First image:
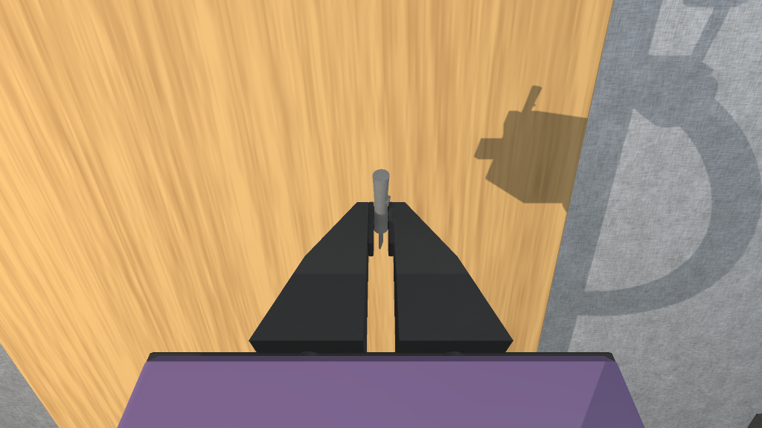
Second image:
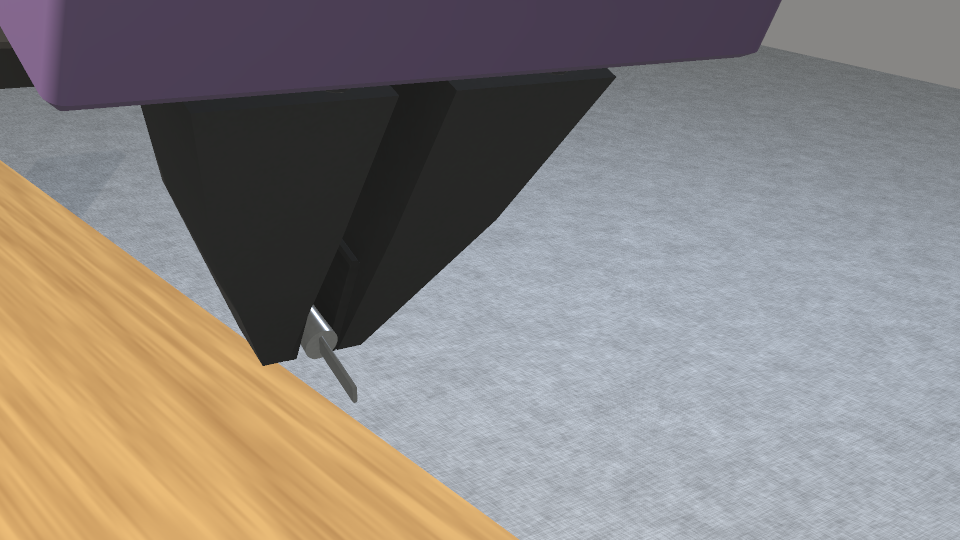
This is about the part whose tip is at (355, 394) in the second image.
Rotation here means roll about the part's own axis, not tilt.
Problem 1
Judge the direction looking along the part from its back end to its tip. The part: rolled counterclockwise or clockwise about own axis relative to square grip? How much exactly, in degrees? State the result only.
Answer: 15.9 degrees clockwise
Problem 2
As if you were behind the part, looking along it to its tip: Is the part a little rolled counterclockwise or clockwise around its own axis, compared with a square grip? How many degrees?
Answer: 15.9 degrees clockwise
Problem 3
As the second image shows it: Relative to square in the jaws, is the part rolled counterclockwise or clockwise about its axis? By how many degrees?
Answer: 15.9 degrees counterclockwise
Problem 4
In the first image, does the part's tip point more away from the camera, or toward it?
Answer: Away
